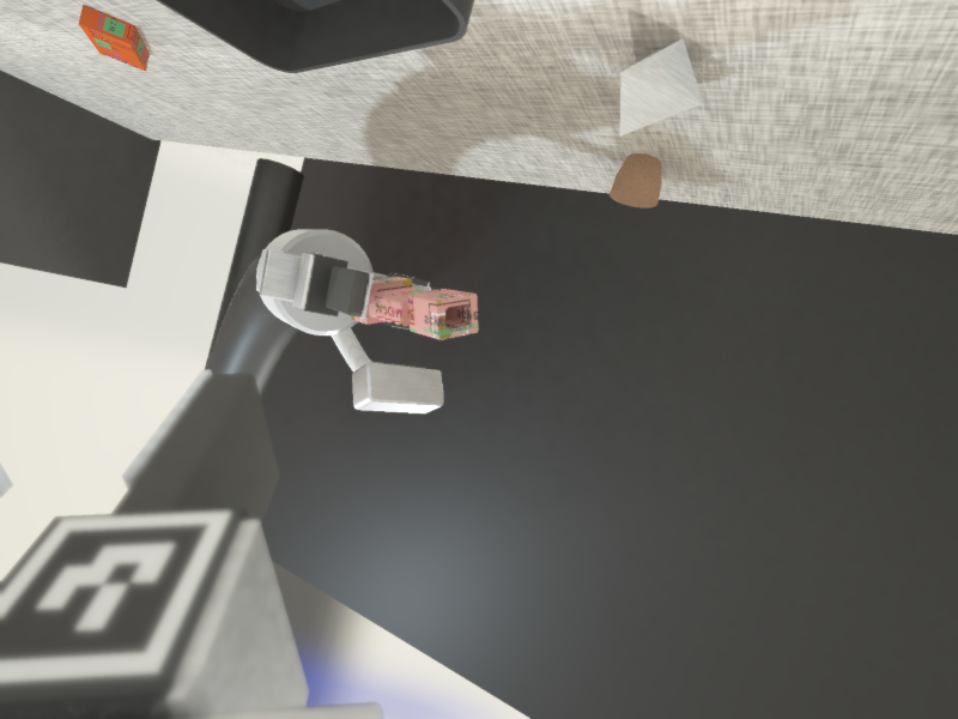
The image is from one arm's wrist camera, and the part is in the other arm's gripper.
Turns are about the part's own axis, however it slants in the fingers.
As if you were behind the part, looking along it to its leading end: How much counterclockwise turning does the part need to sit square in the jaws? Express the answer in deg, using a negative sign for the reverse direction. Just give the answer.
18
